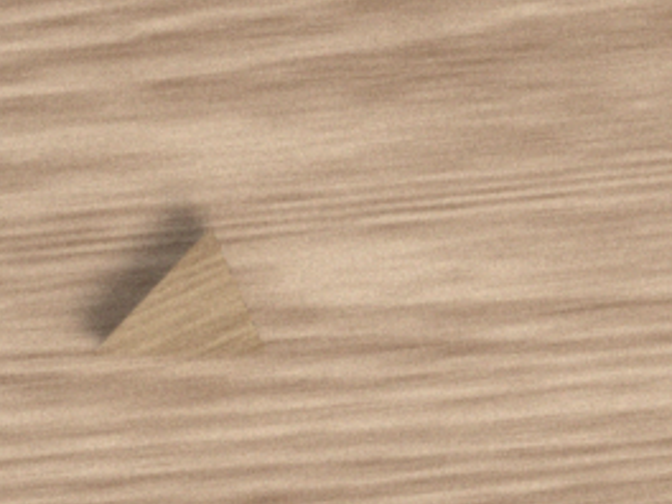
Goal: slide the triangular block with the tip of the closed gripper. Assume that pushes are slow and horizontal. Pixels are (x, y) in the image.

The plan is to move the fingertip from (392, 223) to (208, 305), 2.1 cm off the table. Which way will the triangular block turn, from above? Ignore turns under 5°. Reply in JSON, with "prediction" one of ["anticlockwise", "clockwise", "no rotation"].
{"prediction": "no rotation"}

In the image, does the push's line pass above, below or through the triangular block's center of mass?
Through it

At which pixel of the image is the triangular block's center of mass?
(191, 311)

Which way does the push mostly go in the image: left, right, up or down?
left
